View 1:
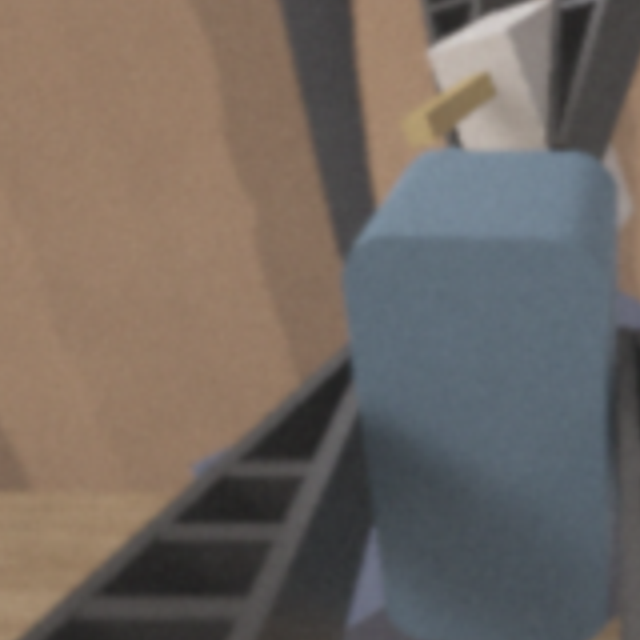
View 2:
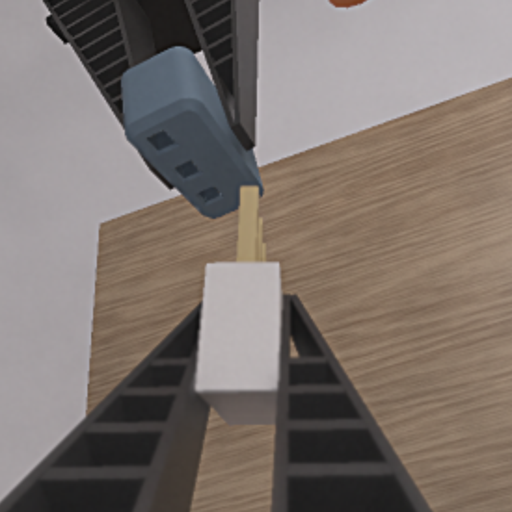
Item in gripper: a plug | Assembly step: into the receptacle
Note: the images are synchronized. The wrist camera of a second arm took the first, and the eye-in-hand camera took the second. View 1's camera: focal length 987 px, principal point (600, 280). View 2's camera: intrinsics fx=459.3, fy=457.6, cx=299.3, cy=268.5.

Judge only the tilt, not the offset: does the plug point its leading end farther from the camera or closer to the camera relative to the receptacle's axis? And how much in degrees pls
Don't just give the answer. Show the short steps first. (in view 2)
If it were straight, the plug would be seen about 54° from end-on
It's seen about 58° from end-on
Its tail end leans 58 - 54 = 4° farther from the camera, so its leading end points closer to the camera
Answer: Closer, 4 degrees
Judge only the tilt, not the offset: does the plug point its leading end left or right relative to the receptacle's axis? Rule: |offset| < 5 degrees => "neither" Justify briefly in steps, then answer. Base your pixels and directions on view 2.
Leading end at (255, 221)
30 mm back along its center line: (250, 345)
If it were straight, that would be at (282, 338)
The difference has a component of 32.5 px left
At about 4.93 px/mm, that's 32.5 / 4.93 = 6.6 mm
Its tail end leans asin(6.6 / 30) = 13° that way, so its leading end points right
Answer: Right
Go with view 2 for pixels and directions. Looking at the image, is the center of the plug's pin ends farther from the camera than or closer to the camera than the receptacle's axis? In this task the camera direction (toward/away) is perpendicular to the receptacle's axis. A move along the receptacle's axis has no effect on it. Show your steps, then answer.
View 2: leading end at (255, 221), receptacle at (187, 171)
View 1: leading end at (453, 218), receptacle at (550, 318)
Let g be the gap along the axis, d the offset away from view 2's camera, and s the offset to the right in view 2
s ≈ 14.0 mm
In view 2 it looks 13.1 mm out along the axis: 0.72 g + 0.69 d - 0.05 s = 13.1
In view 1 it looks 9.7 mm out along the axis: 0.5 g - 0.72 d - 0.47 s = 9.7
Solving: g = 24.5 mm, d = -5.6 mm
Answer: Closer
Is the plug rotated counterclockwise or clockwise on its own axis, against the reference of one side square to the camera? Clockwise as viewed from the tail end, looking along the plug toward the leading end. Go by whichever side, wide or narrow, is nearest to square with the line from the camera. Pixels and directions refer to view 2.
Counterclockwise
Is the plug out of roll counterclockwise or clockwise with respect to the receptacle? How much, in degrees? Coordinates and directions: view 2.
Clockwise, 19 degrees
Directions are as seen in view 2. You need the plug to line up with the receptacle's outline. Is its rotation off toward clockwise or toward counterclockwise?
It's off toward clockwise.
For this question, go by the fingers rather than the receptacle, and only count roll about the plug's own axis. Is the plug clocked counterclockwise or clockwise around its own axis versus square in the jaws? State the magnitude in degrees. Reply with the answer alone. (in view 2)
0 degrees
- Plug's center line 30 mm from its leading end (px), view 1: (535, 141)
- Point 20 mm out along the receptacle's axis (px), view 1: (568, 238)
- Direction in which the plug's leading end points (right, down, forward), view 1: [-0.29, 0.45, -0.84]
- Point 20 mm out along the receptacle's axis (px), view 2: (196, 231)
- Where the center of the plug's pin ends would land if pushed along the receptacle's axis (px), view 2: (237, 148)
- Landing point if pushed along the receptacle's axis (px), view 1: (408, 311)
